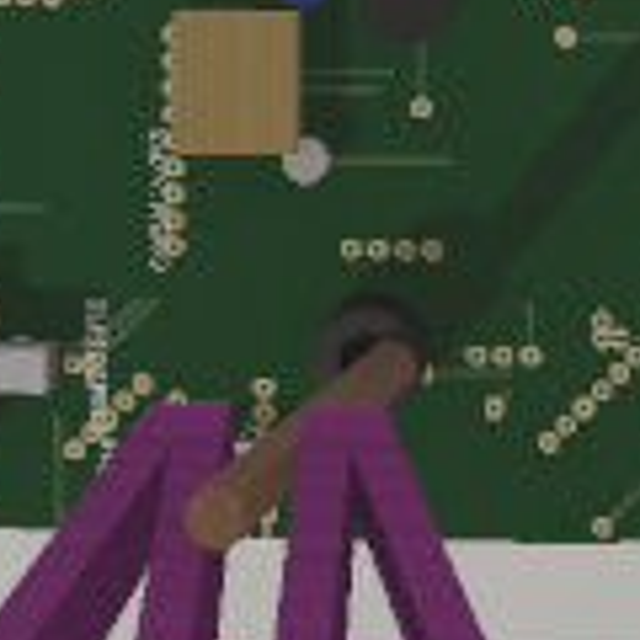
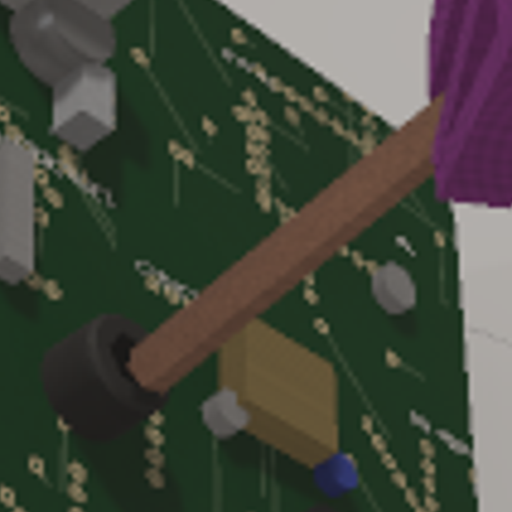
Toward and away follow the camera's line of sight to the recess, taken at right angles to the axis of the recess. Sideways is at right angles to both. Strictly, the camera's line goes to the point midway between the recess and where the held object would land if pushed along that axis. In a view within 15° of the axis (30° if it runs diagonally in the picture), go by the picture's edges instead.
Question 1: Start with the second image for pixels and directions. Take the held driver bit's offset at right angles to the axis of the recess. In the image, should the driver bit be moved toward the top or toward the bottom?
Top
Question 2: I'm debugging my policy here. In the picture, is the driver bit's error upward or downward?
Downward
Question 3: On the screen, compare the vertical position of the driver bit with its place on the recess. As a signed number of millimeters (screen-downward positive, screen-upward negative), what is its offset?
+1.1 mm
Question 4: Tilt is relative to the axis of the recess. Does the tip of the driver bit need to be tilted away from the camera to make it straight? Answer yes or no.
yes
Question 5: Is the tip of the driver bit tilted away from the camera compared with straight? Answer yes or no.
no
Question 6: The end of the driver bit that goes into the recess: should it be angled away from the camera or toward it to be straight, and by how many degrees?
Away from the camera, 5.7°
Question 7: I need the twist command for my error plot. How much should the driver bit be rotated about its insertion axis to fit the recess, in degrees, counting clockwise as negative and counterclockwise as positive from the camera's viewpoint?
-16.5°
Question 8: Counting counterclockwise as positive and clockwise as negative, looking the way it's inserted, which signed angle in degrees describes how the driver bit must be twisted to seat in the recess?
-16.5°
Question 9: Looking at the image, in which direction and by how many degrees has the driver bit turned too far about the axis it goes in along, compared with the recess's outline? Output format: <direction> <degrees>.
counterclockwise 16.5
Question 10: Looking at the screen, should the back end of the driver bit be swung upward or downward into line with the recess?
downward
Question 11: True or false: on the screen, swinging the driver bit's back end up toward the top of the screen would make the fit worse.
True
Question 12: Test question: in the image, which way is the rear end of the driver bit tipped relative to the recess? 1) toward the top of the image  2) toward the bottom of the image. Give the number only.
1
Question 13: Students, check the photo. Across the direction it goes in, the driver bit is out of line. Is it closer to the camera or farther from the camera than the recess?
Closer
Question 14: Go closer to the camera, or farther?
Farther.
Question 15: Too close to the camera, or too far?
Too close.
